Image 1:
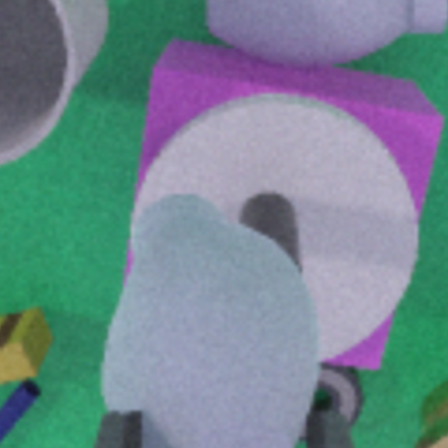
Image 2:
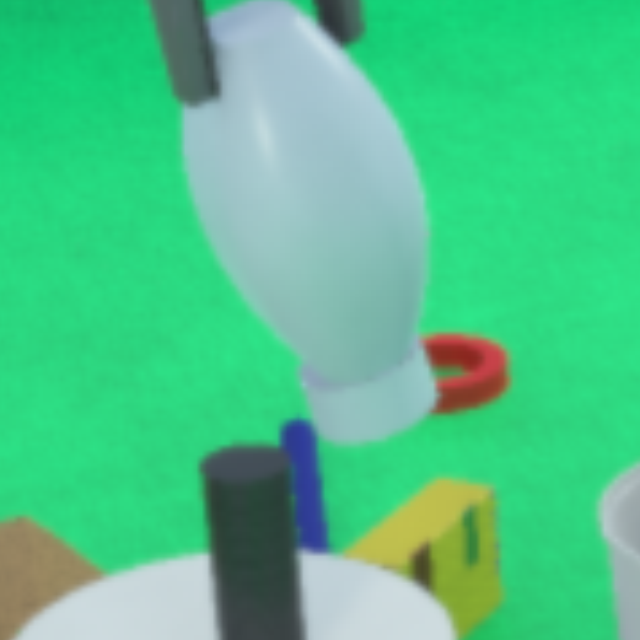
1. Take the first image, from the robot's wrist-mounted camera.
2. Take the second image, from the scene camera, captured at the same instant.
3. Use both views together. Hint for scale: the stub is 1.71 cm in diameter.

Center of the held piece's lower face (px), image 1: (180, 237)
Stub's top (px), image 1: (269, 278)
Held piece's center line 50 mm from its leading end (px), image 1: (209, 360)
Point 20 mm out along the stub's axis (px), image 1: (269, 314)
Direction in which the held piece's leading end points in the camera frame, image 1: [-0.15, -0.41, 0.90]
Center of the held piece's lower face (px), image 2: (377, 411)
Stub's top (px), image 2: (245, 461)
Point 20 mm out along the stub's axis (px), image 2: (235, 363)
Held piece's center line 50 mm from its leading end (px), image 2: (299, 173)
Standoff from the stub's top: 0.0064 m
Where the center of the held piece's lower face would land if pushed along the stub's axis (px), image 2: (379, 443)
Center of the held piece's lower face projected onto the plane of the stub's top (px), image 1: (183, 227)
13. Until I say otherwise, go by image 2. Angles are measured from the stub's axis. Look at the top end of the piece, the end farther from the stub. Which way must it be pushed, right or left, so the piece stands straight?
Right
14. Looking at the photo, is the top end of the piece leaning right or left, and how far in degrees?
Left, 12°
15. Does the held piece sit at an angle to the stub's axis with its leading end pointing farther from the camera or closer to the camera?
Farther
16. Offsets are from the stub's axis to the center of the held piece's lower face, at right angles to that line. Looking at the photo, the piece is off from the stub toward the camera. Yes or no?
No
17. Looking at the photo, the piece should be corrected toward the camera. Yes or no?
Yes
